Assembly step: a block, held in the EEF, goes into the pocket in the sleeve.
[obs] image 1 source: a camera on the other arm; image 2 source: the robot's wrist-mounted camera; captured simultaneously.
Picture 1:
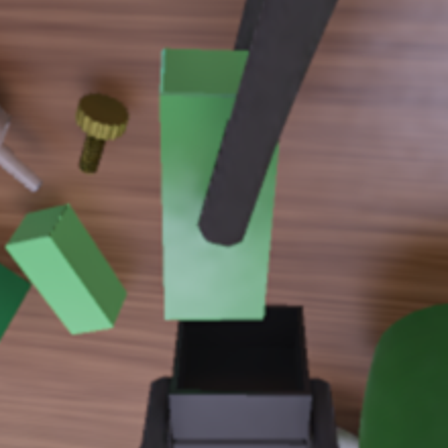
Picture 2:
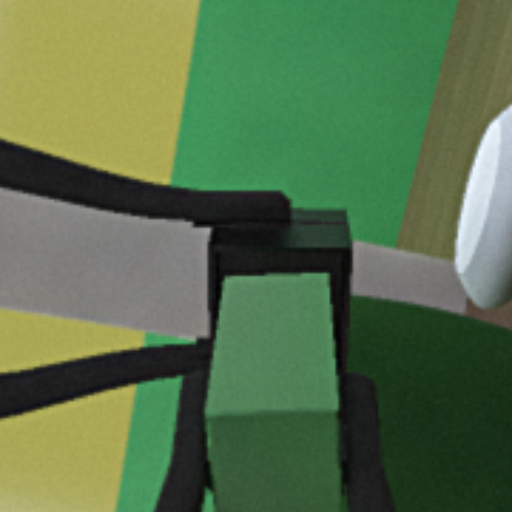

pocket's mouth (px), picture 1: [241, 346]
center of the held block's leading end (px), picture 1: [212, 289]
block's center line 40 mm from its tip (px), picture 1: [219, 84]
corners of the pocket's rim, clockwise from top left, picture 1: [185, 307], [297, 308], [304, 391], [176, 390]
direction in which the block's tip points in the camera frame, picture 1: [-0.06, 0.76, 0.64]
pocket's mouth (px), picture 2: [279, 312]
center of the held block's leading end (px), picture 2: [278, 319]
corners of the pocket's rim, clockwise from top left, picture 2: [214, 251], [346, 254], [340, 370], [215, 368]
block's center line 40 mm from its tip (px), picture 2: [275, 456]
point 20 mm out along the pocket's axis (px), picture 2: [278, 362]
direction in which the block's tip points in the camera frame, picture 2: [0.00, -0.43, 0.90]
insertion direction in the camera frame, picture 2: [-0.01, -0.39, 0.92]
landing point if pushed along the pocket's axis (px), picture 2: [279, 286]
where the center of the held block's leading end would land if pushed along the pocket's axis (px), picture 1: [214, 346]
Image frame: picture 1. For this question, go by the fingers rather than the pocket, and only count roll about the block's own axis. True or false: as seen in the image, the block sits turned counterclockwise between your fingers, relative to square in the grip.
True
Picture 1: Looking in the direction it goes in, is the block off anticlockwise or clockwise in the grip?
anticlockwise
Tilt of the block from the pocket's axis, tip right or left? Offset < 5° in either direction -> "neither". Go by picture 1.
neither
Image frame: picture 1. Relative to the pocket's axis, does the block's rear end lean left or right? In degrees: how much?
right, 2°
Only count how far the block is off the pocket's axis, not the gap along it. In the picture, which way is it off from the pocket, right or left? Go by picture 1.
left
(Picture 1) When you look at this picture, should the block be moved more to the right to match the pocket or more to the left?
right
